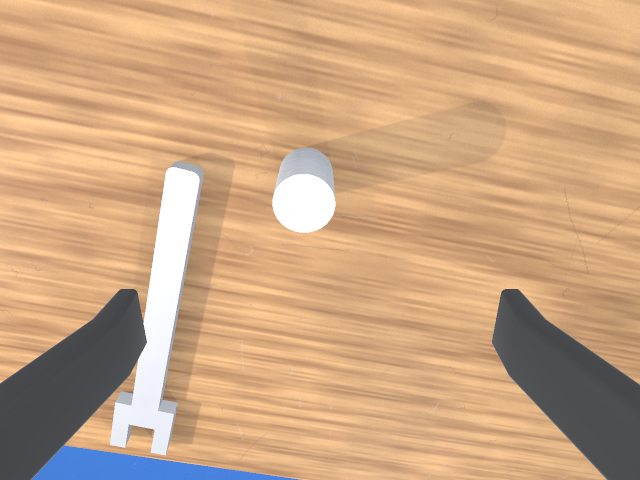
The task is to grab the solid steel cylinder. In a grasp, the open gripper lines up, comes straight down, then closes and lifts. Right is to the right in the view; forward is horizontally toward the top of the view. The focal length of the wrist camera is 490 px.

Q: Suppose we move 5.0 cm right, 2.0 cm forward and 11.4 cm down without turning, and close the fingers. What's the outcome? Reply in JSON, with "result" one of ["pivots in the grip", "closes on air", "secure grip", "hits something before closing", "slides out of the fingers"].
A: {"result": "hits something before closing"}

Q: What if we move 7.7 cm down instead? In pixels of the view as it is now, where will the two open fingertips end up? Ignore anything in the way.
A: (198, 218) and (440, 219)

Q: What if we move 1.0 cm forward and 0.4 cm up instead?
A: (131, 297) and (505, 297)

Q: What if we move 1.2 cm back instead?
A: (148, 349) and (490, 349)

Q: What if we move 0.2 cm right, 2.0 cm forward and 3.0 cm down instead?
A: (166, 218) and (482, 218)

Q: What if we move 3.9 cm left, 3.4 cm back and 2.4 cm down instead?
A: (74, 355) and (359, 355)

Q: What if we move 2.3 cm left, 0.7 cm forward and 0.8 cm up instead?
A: (51, 313) and (429, 313)

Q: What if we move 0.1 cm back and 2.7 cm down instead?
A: (167, 277) and (471, 277)
